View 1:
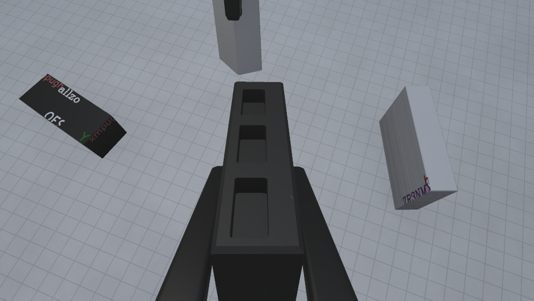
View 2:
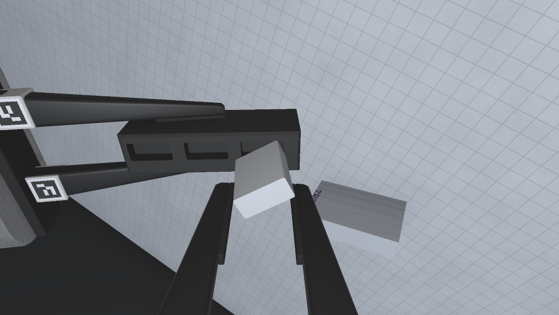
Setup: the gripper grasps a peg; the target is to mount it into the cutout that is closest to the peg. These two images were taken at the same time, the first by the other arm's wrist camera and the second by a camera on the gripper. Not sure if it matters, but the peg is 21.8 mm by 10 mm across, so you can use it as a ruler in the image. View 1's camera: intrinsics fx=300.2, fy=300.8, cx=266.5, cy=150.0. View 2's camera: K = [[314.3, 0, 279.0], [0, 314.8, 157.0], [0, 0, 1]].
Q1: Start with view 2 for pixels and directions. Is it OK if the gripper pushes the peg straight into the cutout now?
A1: Not yet. Tilt the peg's tail end 3.3 deg left and 3.4 deg to the far side, pivoting on its leading end. Twist it 25.2 deg clockwise, as seen from its tail end. Move the peg 1 mm right and 5 mm to the far side. Then push it straight in.
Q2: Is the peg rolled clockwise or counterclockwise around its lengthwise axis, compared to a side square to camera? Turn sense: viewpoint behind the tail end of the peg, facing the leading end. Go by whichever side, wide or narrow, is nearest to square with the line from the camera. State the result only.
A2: counterclockwise
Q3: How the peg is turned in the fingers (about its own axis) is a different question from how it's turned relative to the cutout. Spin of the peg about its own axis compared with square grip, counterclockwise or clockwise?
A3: counterclockwise
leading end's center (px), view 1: (239, 63)
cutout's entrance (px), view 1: (253, 101)
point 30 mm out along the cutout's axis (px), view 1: (253, 31)
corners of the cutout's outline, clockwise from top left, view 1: (242, 89), (265, 89), (265, 115), (240, 115)
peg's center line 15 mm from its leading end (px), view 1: (236, 23)
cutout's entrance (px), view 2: (262, 149)
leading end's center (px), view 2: (260, 158)
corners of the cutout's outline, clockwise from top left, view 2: (240, 141), (283, 140), (283, 157), (241, 158)
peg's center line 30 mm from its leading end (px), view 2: (263, 196)
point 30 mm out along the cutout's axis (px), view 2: (261, 184)
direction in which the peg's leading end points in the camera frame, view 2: [-0.09, -0.48, 0.87]
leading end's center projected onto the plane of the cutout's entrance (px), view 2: (261, 140)
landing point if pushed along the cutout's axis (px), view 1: (241, 101)
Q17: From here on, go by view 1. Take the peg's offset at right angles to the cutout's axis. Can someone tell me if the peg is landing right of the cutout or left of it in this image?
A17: It's landing left of it.
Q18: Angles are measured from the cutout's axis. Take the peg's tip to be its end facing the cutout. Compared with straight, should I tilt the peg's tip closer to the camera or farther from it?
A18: Farther from the camera.
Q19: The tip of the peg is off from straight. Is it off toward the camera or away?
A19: toward
